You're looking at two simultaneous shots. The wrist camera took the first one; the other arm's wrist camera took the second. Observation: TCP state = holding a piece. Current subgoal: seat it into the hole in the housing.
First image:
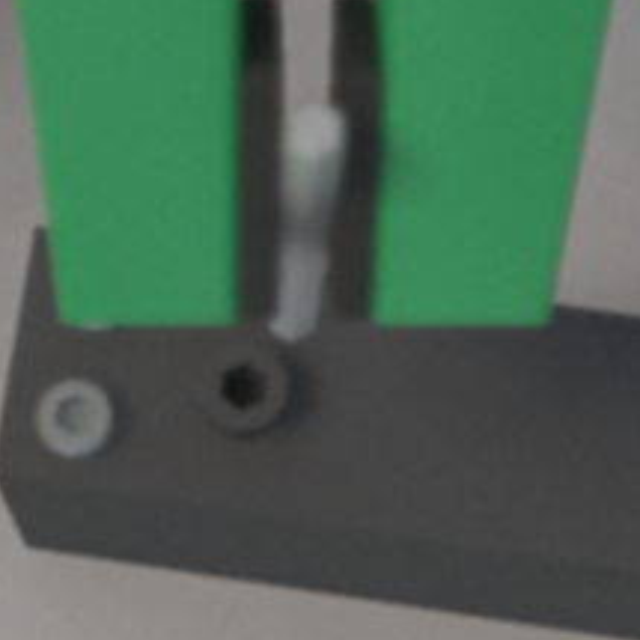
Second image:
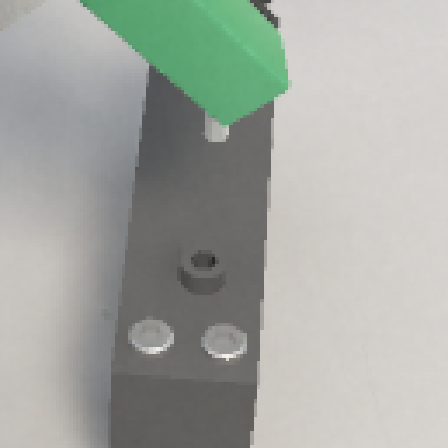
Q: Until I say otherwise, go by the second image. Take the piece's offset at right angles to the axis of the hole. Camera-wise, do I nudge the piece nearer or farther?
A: nearer
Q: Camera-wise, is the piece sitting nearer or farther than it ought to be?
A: farther
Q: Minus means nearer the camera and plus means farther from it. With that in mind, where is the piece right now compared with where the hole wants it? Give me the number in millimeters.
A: +3 mm
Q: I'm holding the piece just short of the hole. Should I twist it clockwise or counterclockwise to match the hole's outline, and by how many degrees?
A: Clockwise, 9 degrees.
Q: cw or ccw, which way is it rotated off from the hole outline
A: ccw
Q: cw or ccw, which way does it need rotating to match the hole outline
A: cw
